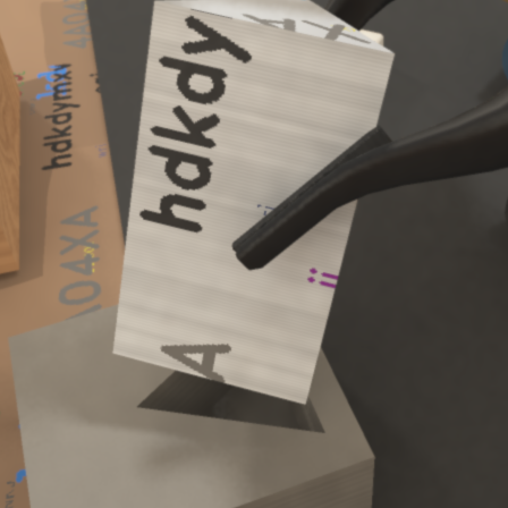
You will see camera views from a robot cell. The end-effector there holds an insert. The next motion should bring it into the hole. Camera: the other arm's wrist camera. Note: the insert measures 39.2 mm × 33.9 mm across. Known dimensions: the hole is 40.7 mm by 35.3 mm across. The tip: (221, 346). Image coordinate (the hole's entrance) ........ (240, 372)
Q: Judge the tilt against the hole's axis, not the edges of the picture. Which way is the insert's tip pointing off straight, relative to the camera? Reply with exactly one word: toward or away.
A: toward

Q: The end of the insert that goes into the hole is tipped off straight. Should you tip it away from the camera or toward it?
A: away

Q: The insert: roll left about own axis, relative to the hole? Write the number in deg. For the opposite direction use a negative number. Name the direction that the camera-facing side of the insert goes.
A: 1

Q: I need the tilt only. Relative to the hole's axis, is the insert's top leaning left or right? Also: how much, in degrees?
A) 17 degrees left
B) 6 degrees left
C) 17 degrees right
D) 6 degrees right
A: C

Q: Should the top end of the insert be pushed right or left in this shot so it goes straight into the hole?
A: Left.

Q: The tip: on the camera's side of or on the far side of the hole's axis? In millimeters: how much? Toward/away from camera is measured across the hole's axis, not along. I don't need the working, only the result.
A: Camera's side, 0.5 mm

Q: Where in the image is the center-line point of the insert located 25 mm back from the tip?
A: (241, 242)

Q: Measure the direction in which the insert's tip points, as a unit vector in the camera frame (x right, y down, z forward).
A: [-0.18, 0.89, 0.42]

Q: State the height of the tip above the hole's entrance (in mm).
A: 11.2 mm

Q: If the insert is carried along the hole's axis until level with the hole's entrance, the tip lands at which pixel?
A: (226, 377)

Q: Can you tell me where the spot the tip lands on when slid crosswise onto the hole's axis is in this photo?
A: (235, 342)
